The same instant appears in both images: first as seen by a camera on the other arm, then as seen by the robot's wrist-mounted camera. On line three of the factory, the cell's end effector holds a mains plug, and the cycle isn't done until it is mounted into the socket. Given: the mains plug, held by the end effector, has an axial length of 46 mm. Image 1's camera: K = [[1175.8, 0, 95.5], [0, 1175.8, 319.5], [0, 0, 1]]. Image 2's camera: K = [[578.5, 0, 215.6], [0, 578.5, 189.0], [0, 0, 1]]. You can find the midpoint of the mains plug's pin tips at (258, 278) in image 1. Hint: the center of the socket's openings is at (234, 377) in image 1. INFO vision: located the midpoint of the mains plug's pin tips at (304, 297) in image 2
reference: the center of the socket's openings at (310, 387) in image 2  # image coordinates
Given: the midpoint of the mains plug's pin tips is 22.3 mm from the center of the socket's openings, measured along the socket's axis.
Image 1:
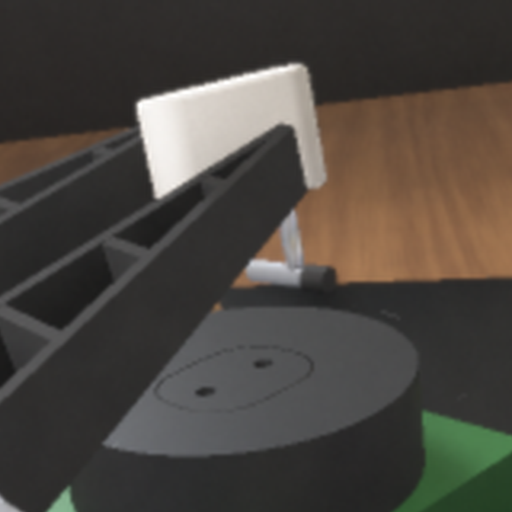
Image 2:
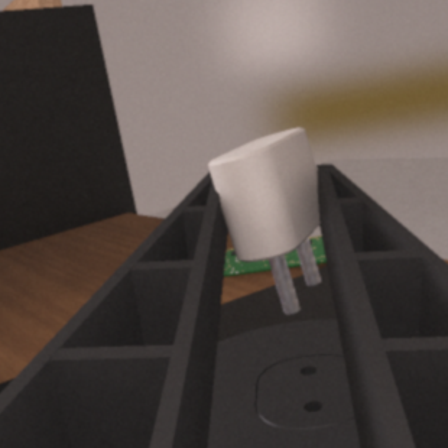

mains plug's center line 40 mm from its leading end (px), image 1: (225, 108)
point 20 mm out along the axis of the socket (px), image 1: (224, 298)
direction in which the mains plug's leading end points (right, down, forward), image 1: [0.22, 0.95, 0.23]
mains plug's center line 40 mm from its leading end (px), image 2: (264, 162)
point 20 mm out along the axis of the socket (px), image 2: (299, 319)
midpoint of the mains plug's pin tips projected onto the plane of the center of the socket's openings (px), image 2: (316, 370)
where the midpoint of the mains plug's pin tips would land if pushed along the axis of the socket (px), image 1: (269, 365)
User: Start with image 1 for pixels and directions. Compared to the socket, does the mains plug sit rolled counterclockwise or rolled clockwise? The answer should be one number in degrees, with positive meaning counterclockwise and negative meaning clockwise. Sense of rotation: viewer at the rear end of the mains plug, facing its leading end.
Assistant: -23
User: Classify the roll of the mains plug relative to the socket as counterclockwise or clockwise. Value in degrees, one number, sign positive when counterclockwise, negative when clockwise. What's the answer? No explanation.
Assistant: -23
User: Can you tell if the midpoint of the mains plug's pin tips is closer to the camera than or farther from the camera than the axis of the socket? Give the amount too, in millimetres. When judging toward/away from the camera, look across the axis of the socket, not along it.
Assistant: farther, 4.6 mm
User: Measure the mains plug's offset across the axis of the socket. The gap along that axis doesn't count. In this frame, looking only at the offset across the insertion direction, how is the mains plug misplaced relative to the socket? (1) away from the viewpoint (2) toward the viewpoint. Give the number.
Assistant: 1
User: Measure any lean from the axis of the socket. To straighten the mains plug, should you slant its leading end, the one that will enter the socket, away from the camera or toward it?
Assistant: away
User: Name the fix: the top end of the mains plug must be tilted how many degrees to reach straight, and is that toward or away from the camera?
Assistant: 5 degrees toward the camera
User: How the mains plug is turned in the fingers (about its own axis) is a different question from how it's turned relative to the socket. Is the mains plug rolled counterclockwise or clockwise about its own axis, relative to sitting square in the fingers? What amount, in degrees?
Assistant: clockwise, 23°
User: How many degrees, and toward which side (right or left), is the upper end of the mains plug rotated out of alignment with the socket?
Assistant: 4° to the left
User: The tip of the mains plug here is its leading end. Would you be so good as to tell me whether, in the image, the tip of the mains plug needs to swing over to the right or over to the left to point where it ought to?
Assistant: It needs to swing 4° over to the left.
